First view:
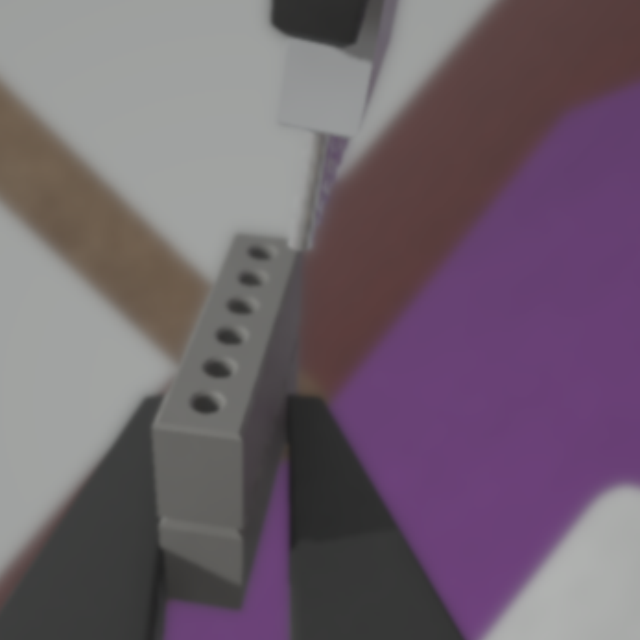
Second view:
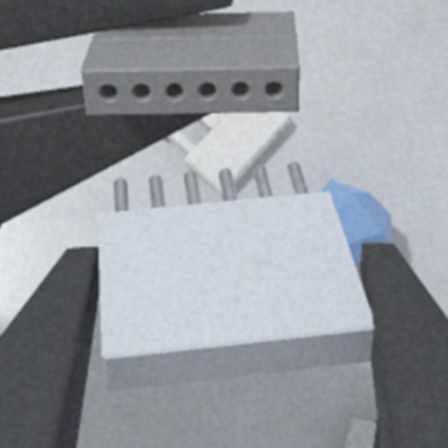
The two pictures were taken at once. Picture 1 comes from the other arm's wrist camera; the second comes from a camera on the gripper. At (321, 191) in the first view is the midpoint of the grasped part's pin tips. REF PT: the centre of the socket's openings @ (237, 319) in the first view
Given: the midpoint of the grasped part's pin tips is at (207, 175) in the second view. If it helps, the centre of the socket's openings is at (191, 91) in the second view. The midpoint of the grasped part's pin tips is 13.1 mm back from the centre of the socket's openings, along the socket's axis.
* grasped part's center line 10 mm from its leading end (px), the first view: (341, 79)
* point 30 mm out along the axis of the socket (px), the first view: (236, 5)
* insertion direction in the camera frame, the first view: [0.00, 0.77, 0.63]
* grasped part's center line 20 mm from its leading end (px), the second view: (224, 266)
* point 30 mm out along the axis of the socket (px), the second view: (178, 195)
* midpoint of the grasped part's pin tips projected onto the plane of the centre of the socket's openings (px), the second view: (211, 132)
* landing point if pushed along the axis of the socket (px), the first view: (315, 312)

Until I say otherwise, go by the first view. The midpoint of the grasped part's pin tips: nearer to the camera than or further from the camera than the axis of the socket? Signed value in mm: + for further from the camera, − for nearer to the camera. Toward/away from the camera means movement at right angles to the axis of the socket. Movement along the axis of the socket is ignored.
+2

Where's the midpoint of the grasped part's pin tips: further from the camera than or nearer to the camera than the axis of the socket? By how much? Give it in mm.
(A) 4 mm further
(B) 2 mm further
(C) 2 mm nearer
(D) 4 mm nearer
B

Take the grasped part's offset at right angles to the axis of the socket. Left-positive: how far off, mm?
-8 mm

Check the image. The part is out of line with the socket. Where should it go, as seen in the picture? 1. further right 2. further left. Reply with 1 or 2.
2

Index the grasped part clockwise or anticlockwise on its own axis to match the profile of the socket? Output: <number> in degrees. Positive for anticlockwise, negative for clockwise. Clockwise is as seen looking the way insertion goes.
0

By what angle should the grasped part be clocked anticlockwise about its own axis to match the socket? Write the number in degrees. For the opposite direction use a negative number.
0

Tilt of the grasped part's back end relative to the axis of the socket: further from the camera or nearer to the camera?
further

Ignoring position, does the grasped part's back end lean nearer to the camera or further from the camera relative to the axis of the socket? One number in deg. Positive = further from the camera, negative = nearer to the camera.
+7

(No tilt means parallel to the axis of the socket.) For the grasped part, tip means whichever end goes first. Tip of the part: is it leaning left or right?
Left.

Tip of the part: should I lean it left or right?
Right.
